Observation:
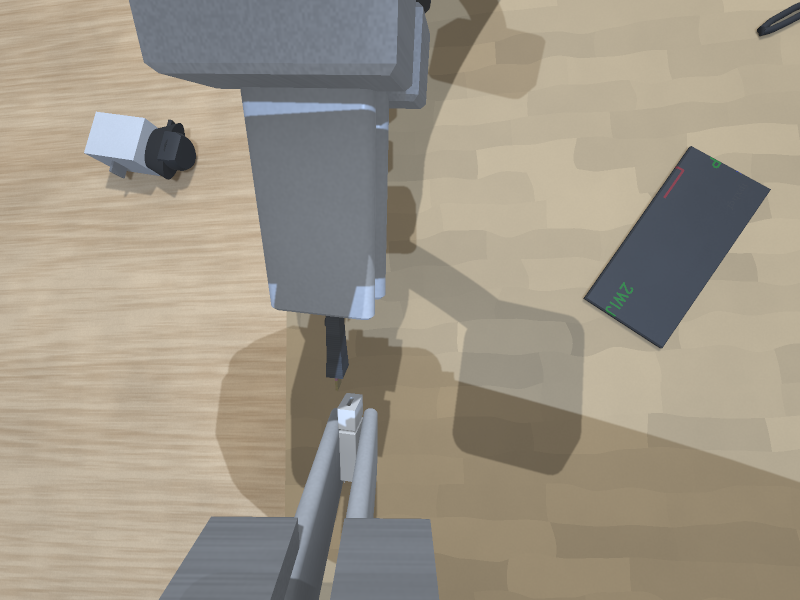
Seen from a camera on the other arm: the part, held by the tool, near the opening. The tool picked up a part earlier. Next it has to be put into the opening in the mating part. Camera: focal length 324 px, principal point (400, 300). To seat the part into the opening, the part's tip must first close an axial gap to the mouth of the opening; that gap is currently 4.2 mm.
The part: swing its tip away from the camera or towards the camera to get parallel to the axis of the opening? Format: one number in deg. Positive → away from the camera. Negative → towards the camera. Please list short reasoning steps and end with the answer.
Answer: Tip at (338, 386)
20 mm back along its center line: (335, 320)
If it were straight, that would be at (335, 315)
The difference has a component of 4.1 px towards the camera
At about 1.34 px/mm, that's 4.1 / 1.34 = 3.1 mm
Its back end leans asin(3.1 / 20) = 9° that way, so its tip points away from the camera
So: -9
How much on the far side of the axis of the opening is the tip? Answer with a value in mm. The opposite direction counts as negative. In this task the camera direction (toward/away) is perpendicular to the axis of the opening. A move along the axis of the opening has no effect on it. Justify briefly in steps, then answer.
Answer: Tip at (338, 386), opening at (350, 401)
Gap along the axis ≈ 4.2 mm
Pushed straight in, it lands at (339, 400)
Its miss has a component of 2.1 px away from the camera
Scale that way ≈ 2.12 px/mm
Offset = 2.1 / 2.12 = 1.0 mm
So: +1.0
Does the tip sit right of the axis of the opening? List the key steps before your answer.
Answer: Tip at (338, 386), opening at (350, 401)
Gap along the axis ≈ 4.2 mm
Pushed straight in, it lands at (339, 400)
Its miss has a component of 11.2 px left
Scale that way ≈ 3.78 px/mm
Offset = 11.2 / 3.78 = 3.0 mm
So: no
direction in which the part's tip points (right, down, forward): [-0.04, 0.91, 0.42]
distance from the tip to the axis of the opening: 3.1 mm
